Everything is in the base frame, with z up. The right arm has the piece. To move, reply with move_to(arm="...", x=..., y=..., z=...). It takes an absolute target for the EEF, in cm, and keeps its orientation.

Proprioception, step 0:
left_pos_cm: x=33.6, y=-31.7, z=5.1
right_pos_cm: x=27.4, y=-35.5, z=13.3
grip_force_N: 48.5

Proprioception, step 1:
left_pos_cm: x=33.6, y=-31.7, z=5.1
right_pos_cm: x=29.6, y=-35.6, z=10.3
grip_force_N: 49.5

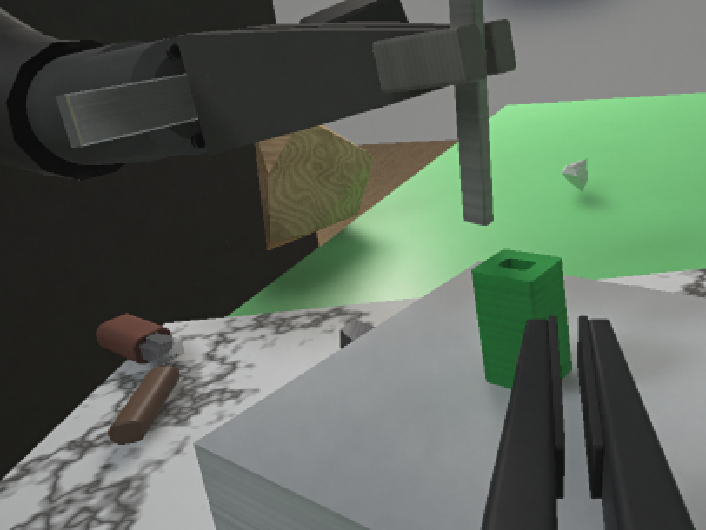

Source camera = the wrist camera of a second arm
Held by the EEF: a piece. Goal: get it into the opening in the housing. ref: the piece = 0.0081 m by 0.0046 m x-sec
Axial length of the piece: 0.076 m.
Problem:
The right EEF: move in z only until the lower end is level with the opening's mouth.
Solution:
move_to(arm="right", x=29.6, y=-35.6, z=9.6)

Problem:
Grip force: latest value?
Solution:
49.5 N
